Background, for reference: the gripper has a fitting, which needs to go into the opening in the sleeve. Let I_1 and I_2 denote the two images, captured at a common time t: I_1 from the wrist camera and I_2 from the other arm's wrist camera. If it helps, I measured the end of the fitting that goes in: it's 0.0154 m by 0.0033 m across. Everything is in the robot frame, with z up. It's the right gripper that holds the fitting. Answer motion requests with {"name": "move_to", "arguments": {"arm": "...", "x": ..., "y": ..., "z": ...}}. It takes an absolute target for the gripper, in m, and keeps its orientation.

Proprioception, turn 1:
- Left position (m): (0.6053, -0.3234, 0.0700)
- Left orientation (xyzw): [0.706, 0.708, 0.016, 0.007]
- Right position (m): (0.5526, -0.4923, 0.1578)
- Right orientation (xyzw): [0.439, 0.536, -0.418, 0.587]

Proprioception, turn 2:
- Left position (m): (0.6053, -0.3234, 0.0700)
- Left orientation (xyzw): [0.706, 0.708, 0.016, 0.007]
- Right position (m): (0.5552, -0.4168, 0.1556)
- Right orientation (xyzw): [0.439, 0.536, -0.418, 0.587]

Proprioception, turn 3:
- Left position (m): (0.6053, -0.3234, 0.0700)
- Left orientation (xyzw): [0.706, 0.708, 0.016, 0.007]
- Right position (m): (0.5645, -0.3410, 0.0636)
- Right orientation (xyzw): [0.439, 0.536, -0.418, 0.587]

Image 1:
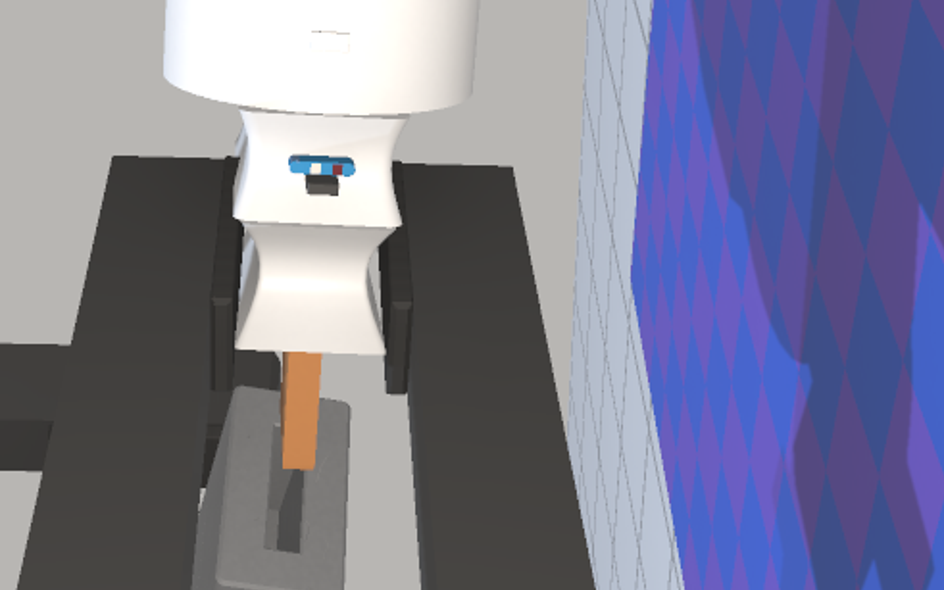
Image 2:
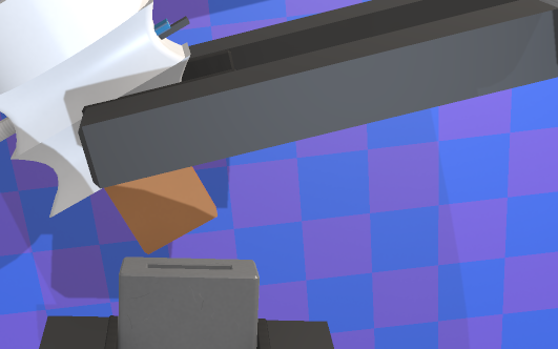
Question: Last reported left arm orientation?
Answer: [0.706, 0.708, 0.016, 0.007]

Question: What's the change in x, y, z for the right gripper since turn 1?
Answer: (0.0119, 0.1513, -0.0942)
